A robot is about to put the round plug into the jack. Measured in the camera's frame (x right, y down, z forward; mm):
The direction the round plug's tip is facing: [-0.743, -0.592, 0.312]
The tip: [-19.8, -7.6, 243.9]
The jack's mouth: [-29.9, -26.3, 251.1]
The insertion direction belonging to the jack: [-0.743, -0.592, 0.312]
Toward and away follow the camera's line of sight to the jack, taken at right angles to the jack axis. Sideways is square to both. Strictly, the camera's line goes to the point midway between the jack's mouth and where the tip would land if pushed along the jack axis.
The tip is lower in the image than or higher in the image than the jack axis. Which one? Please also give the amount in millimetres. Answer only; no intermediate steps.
8 mm lower
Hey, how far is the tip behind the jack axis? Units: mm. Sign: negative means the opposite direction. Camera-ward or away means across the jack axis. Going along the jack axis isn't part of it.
-1
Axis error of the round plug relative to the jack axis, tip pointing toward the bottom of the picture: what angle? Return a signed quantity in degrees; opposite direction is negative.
0
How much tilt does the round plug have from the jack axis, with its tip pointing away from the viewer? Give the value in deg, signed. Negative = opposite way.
0
